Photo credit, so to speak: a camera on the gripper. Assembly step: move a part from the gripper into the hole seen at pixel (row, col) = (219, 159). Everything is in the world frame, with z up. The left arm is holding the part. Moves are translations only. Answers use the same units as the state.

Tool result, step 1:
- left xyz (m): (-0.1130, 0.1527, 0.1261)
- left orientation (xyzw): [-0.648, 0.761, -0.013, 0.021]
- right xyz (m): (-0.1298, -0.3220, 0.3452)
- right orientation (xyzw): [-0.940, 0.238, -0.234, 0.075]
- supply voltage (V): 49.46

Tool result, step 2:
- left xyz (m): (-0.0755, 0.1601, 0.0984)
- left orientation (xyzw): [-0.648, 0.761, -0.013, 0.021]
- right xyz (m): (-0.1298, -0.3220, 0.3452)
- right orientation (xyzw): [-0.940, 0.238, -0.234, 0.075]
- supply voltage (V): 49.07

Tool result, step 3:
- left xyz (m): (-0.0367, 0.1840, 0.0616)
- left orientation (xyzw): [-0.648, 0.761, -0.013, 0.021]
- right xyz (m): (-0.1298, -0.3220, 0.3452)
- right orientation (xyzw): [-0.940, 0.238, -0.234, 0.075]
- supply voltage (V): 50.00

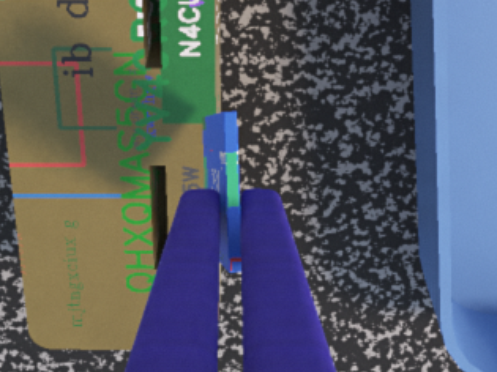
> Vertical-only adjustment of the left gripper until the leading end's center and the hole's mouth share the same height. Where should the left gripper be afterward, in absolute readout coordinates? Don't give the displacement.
(-0.0367, 0.1840, 0.0531)
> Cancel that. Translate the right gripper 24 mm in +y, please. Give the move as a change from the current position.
(0.0000, 0.0240, 0.0000)
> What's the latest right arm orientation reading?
[-0.940, 0.238, -0.234, 0.075]
